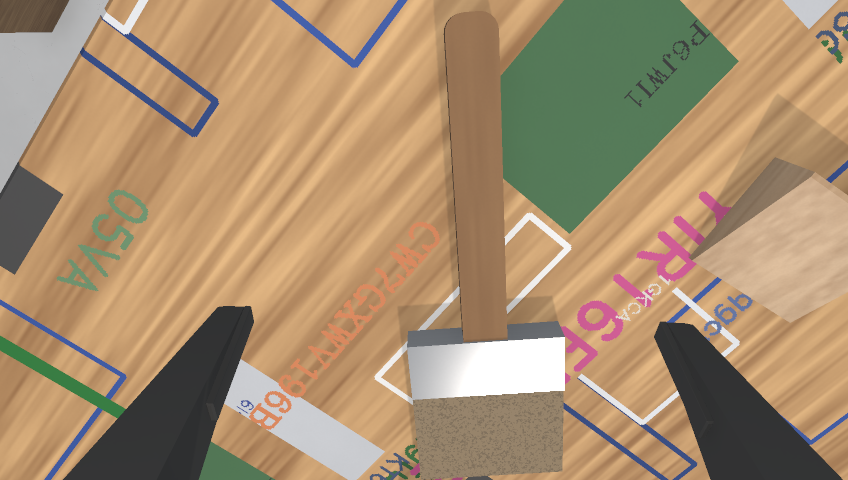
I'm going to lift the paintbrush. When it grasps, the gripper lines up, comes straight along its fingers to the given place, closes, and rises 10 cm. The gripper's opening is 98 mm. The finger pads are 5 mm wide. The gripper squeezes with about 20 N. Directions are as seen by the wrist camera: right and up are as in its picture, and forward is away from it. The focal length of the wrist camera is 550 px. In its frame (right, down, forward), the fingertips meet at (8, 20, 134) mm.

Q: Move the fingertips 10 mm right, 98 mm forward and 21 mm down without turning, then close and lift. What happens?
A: It's held firmly, and lifts cleanly.

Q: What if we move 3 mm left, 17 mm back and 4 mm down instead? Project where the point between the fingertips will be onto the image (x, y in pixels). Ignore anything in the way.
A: (444, 351)

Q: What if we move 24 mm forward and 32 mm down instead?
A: (450, 419)
